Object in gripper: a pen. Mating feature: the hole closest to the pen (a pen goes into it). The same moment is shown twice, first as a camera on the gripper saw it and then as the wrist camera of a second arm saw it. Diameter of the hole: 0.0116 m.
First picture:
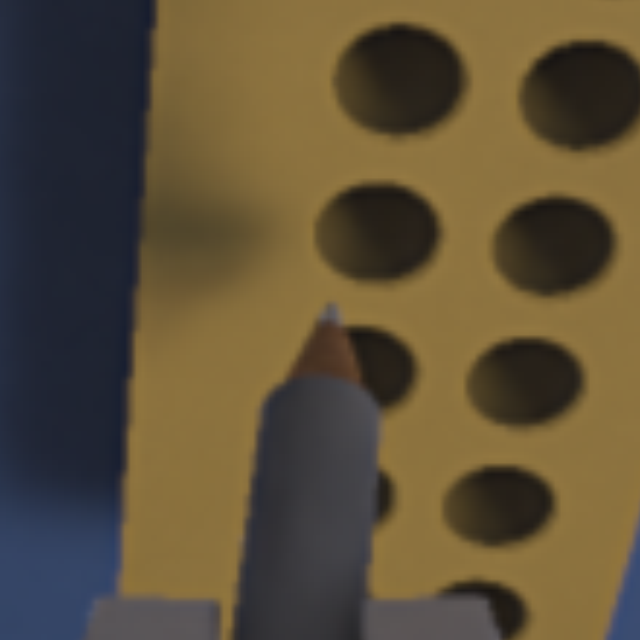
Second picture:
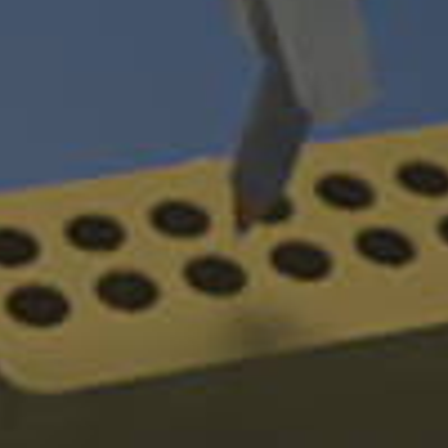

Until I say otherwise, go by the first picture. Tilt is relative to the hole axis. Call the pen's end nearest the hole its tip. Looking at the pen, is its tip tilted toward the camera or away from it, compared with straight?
toward
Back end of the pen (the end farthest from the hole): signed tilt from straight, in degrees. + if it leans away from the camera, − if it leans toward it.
5°
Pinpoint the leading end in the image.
[331, 306]
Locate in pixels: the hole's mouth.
[376, 237]
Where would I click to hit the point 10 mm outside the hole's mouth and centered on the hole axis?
[380, 302]
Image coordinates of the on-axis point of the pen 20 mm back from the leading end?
[314, 472]
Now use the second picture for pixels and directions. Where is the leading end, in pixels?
[235, 242]
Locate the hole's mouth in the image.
[215, 274]
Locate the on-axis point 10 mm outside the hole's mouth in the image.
[223, 230]
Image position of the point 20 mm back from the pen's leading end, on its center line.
[267, 152]
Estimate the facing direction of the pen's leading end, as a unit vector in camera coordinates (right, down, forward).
[-0.12, 0.70, 0.71]
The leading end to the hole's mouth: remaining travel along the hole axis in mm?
10.7 mm
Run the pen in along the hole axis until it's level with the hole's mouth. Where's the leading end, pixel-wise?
[227, 289]
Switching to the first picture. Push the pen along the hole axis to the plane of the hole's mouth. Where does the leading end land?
[329, 236]
